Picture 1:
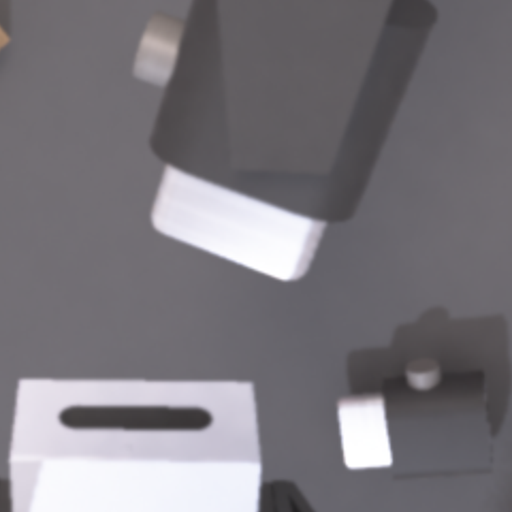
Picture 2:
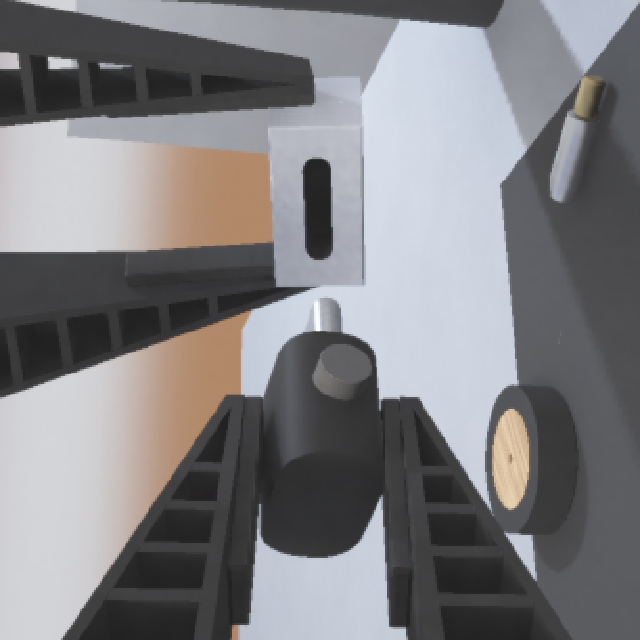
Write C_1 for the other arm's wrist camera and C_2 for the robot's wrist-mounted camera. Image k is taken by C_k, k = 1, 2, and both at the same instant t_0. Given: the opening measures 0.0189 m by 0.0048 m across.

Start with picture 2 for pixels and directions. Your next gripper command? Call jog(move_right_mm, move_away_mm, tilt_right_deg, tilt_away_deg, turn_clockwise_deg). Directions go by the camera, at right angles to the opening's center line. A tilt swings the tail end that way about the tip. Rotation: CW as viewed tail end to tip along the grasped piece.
jog(-0.1, -9.9, -3, -15, -15)
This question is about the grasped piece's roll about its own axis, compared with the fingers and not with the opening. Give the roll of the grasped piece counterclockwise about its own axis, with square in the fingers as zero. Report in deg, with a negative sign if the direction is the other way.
-14
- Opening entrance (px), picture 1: (135,417)
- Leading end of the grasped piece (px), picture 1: (226,247)
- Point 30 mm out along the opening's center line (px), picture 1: (137,205)
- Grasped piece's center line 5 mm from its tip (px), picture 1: (240,209)
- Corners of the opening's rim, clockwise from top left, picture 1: (60,404), (211,406), (212,431), (58,429)
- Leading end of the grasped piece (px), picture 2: (315,337)
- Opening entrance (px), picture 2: (318,209)
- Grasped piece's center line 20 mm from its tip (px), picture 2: (319,439)
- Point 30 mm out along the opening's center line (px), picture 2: (315,297)
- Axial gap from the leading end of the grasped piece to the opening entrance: 25 mm
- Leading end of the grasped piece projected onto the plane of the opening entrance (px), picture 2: (317,262)
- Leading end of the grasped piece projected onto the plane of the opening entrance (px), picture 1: (216,421)
